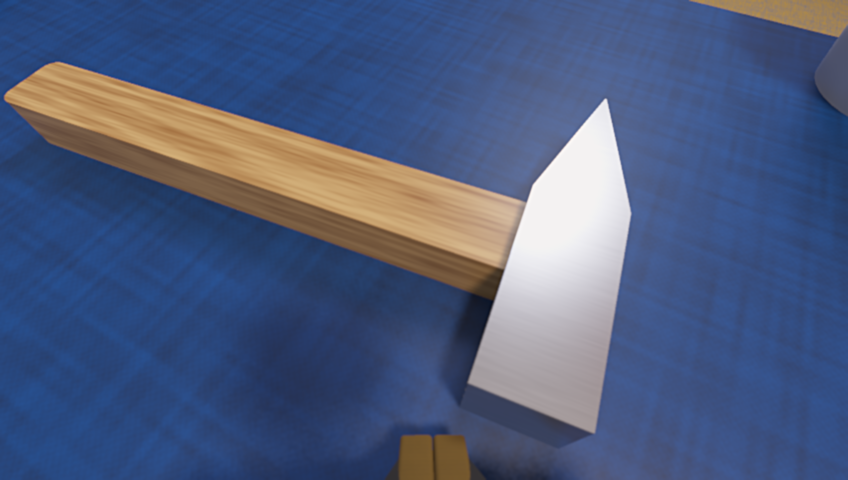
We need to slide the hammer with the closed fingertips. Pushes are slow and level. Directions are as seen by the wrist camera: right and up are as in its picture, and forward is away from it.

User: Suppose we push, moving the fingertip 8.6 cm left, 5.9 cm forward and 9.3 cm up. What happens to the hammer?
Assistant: It slides, and turns clockwise by about 10° (seen from above).
